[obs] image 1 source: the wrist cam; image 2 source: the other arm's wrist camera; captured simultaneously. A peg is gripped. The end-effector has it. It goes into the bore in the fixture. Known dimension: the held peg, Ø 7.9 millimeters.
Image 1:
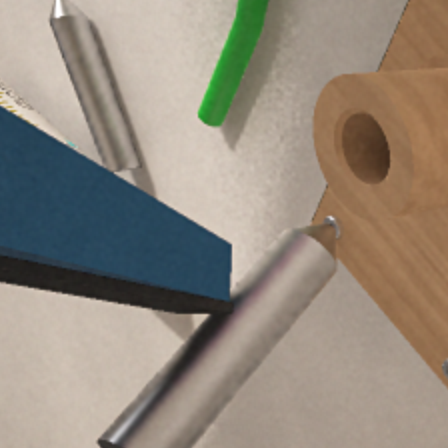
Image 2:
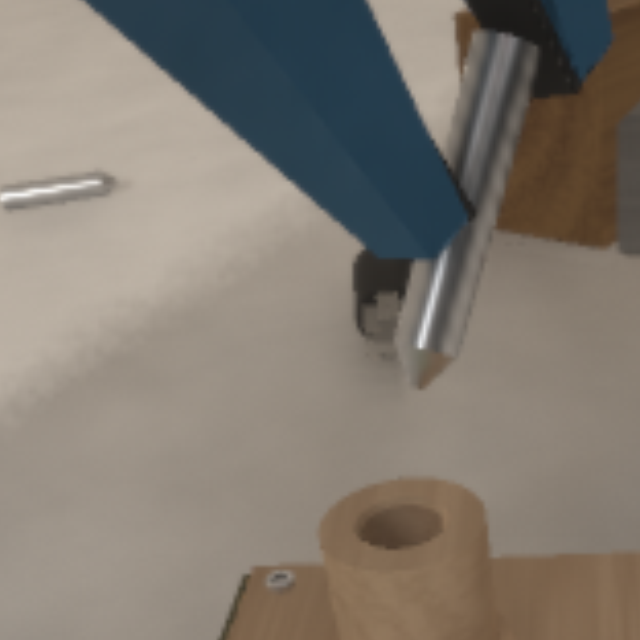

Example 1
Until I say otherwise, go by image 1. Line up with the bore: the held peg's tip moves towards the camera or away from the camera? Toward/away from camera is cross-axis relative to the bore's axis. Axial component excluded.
Away
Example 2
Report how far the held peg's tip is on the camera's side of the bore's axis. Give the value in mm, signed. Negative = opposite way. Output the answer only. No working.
4.5
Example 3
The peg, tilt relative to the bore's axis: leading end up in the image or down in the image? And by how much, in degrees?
Up, 30°
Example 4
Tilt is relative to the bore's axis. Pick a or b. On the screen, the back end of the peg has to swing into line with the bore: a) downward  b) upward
b
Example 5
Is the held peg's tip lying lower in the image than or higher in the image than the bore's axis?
Lower
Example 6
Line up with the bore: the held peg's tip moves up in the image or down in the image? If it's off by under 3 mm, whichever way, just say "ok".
Up
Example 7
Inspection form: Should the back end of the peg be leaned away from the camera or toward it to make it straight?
The back end should be leaned 2° toward the camera.
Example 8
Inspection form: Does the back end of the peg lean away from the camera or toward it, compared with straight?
The back end leans 2° away from the camera.
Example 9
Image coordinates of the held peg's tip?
[330, 228]
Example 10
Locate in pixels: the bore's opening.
[361, 150]
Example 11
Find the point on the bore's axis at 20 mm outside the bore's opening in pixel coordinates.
[234, 168]
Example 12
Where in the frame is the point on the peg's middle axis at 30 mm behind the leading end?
[181, 403]
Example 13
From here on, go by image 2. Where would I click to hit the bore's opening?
[401, 522]
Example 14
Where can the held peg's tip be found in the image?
[416, 387]
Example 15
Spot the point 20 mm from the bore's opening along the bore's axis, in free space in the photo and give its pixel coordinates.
[378, 367]
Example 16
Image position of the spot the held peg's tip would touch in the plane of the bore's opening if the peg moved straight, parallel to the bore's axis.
[427, 477]
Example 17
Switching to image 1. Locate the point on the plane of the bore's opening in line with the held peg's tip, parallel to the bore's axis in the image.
[400, 212]
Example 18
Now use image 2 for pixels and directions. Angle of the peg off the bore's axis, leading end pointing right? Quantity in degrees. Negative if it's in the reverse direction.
-23
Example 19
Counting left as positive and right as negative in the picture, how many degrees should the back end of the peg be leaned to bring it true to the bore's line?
23°
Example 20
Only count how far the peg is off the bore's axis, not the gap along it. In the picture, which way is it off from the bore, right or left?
right
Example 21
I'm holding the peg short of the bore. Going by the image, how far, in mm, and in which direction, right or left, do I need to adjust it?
3.9 mm, left
